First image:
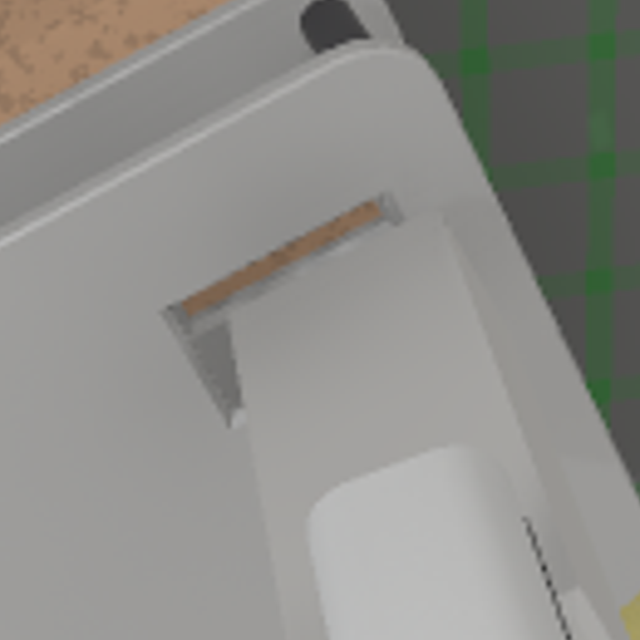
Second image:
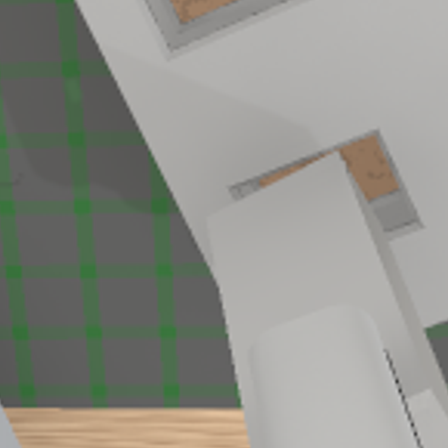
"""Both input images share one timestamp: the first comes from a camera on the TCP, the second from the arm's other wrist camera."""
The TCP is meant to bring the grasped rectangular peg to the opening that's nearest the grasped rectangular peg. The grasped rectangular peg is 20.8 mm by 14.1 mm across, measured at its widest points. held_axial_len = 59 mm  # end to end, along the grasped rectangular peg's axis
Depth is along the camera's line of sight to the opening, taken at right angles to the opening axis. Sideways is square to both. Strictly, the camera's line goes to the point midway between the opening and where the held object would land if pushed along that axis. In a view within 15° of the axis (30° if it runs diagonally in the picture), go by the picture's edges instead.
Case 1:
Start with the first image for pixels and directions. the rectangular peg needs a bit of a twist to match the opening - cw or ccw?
cw
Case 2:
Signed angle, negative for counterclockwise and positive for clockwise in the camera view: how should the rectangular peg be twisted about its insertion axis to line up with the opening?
3°
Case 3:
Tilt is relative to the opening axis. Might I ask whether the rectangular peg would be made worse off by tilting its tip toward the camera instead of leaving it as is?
No
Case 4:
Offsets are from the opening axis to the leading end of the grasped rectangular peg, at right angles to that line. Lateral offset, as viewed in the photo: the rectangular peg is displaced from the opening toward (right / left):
Right
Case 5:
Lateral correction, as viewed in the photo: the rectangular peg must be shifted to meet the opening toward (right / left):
Left
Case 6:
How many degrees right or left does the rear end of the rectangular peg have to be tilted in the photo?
7° right.
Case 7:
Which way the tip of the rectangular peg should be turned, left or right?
It should be turned to the left.
